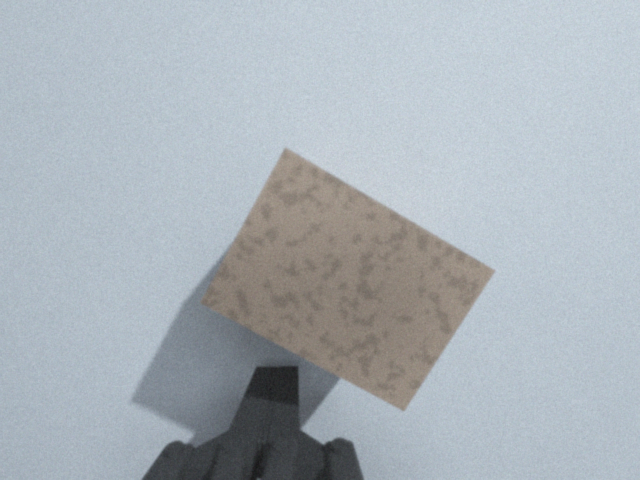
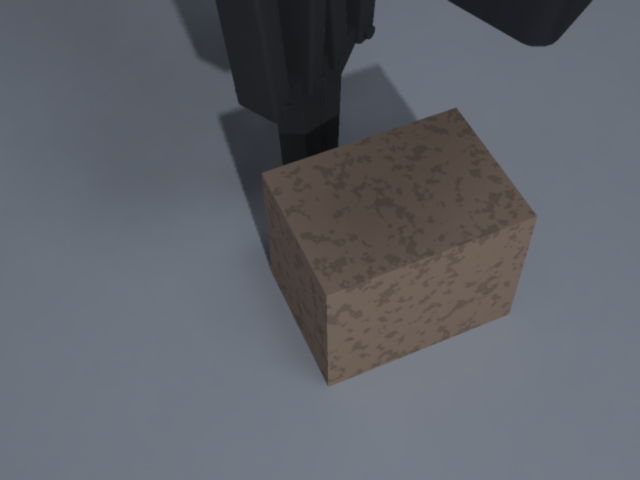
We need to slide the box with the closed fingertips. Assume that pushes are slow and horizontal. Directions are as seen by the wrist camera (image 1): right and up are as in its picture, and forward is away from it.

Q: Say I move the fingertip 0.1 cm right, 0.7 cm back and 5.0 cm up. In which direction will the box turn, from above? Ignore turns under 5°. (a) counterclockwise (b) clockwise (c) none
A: b

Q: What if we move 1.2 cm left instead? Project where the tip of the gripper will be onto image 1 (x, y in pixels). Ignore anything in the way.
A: (246, 380)
